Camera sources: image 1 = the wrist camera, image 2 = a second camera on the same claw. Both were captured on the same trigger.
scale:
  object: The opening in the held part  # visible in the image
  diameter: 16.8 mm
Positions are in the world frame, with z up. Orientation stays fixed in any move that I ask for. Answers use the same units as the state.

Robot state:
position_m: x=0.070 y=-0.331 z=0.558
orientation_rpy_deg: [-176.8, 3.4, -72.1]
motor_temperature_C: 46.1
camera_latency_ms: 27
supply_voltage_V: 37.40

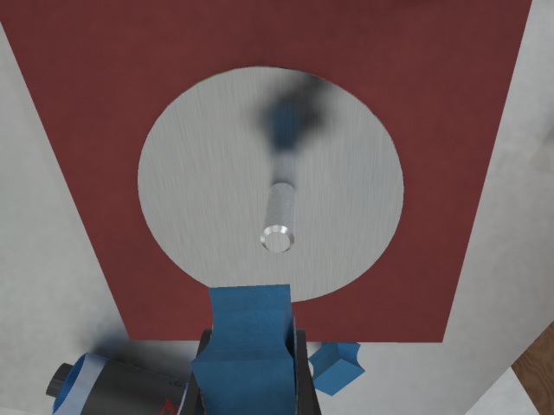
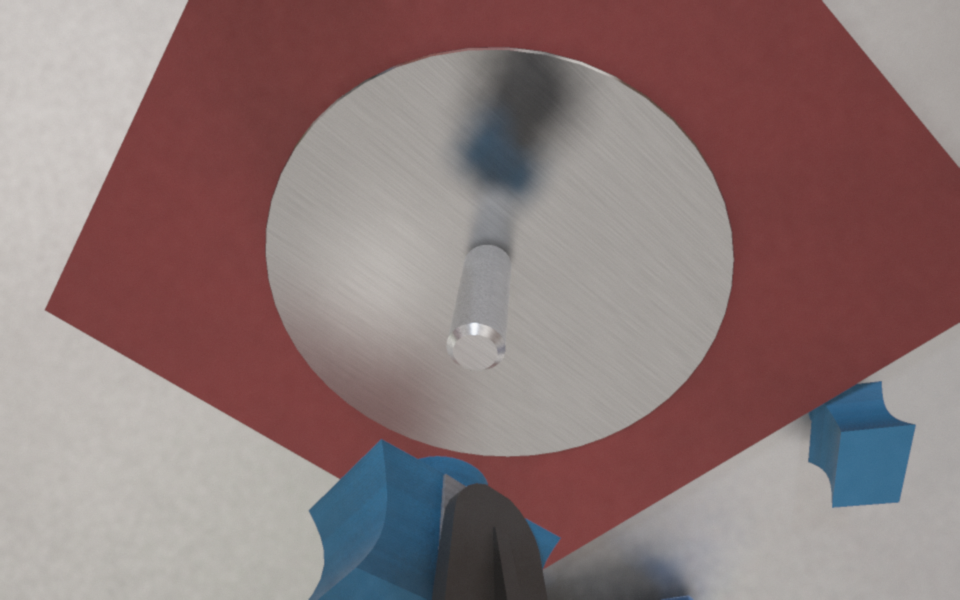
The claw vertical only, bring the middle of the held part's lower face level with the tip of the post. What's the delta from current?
x=0.000 y=0.000 z=-0.042
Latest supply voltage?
37.40 V
